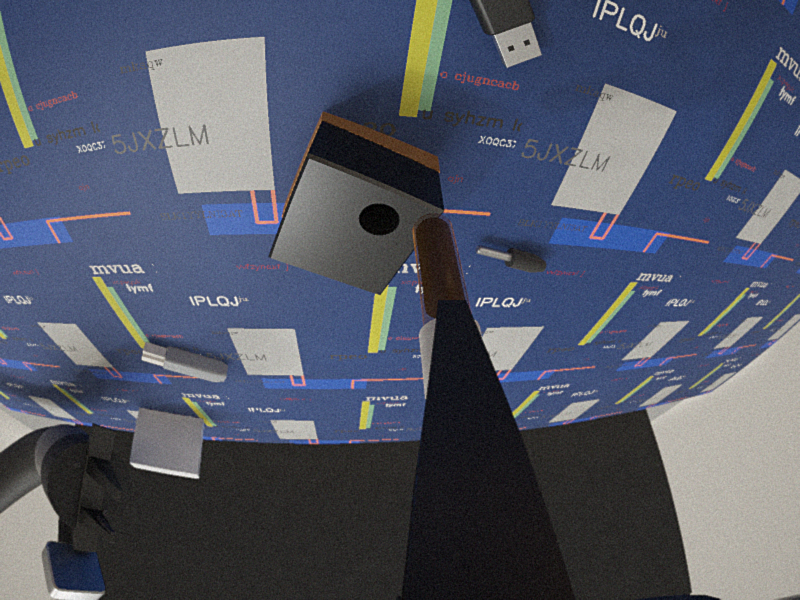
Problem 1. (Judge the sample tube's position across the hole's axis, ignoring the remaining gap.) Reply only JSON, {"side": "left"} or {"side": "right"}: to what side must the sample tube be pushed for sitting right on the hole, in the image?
{"side": "left"}
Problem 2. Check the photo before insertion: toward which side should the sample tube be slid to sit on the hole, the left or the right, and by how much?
The left, 15 mm
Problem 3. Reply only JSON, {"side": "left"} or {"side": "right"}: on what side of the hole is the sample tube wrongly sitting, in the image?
{"side": "right"}
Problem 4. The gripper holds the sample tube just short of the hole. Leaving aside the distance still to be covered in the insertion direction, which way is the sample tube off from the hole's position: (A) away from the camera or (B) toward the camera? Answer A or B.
B
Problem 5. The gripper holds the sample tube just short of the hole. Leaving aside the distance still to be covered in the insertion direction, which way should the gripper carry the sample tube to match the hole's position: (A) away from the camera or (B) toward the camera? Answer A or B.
A
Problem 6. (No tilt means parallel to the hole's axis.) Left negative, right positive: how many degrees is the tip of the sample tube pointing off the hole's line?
-3°
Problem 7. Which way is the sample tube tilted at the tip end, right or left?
Left
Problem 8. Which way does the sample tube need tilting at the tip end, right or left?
Right
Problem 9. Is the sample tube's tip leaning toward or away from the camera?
It's leaning toward the camera.
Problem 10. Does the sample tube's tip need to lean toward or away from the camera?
It needs to lean away from the camera.
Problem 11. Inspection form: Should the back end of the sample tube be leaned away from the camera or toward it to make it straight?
The back end should be leaned 2° toward the camera.
